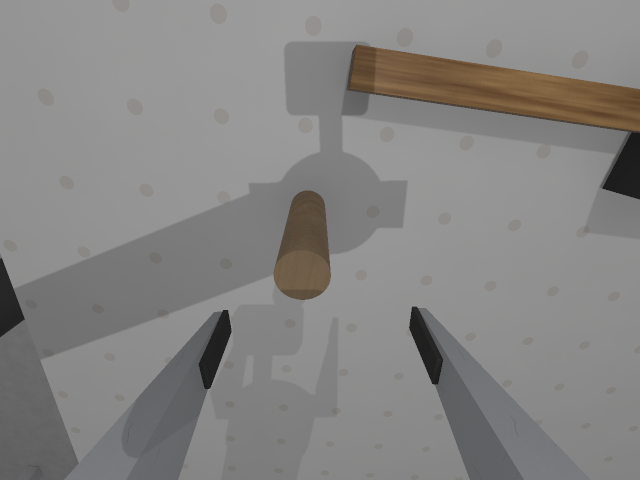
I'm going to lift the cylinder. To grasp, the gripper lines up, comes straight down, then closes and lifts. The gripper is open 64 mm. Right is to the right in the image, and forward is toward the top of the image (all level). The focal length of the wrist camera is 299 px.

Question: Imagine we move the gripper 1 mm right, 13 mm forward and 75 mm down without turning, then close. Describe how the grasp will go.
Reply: A finger catches its edge, and pushes it aside.

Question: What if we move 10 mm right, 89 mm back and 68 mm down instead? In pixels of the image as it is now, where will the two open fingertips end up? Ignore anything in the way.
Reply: [286, 359] and [379, 358]

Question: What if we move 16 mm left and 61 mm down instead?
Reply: [230, 247] and [348, 244]
